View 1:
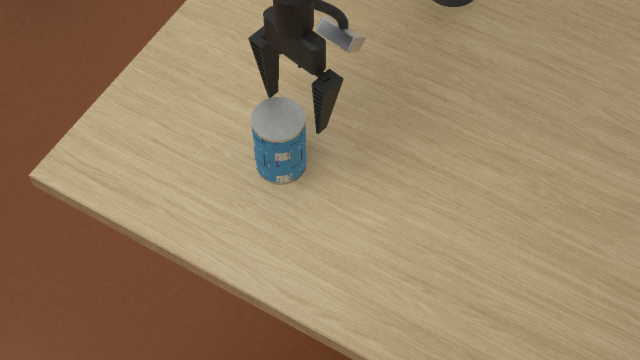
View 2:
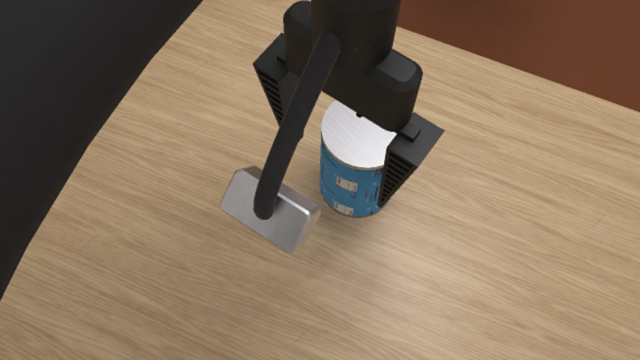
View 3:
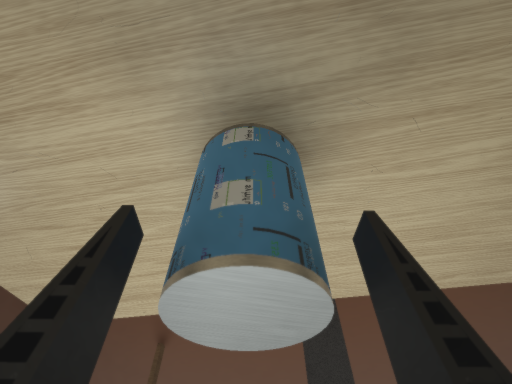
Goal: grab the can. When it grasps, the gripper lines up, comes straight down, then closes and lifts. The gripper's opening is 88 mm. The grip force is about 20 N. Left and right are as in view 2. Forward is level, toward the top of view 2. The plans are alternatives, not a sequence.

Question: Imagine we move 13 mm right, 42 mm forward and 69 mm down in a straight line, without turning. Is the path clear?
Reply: No.

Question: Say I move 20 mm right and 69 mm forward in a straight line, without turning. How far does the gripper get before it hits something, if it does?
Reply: About 22 mm

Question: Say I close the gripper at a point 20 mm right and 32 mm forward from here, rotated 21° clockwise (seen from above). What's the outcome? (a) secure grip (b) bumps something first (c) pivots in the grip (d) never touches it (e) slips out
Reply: a
